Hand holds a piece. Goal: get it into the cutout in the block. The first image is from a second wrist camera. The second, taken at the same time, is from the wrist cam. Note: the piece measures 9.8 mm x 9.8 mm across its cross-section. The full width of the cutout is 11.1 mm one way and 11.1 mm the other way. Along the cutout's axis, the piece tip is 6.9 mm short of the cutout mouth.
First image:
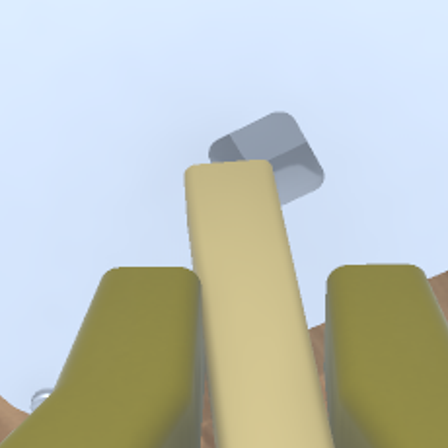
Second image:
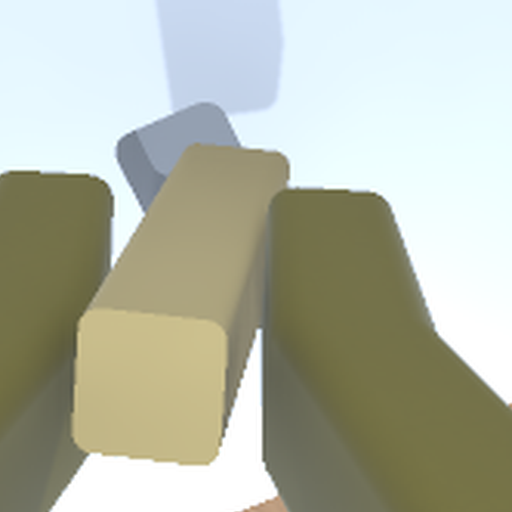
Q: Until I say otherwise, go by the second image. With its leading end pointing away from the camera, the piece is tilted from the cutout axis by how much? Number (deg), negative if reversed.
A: 10
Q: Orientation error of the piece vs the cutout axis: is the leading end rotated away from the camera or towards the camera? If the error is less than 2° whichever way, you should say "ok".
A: away
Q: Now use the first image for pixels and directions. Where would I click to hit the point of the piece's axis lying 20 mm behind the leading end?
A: (251, 324)
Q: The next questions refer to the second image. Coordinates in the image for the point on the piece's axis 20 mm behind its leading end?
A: (203, 265)
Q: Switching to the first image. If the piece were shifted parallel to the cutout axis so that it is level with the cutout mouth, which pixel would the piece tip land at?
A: (231, 168)
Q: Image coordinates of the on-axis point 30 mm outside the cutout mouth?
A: (264, 316)
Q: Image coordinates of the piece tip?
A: (229, 197)
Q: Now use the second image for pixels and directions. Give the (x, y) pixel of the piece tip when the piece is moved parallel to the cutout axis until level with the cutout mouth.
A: (231, 168)
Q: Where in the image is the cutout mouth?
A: (187, 169)
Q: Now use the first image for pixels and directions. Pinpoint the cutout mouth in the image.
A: (266, 165)
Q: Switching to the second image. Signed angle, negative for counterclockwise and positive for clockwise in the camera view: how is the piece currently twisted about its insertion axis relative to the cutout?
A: 28°
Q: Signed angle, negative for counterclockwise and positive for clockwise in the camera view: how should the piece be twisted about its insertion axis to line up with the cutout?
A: -28°
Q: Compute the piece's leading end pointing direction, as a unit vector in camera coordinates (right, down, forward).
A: [0.15, -0.10, 0.98]
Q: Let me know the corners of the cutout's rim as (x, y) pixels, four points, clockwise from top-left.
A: (107, 141), (216, 95), (266, 196), (158, 242)
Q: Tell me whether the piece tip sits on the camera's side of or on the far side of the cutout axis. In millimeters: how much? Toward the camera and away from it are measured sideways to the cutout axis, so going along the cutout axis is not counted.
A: 0.0 mm
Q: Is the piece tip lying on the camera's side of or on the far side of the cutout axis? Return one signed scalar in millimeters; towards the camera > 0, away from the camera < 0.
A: 0.0
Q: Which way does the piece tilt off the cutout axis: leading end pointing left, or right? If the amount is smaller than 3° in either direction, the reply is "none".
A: right
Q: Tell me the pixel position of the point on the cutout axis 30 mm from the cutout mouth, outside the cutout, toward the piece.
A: (183, 327)
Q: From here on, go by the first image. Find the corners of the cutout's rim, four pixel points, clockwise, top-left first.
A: (201, 147), (287, 105), (330, 183), (248, 221)
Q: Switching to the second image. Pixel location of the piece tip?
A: (232, 200)
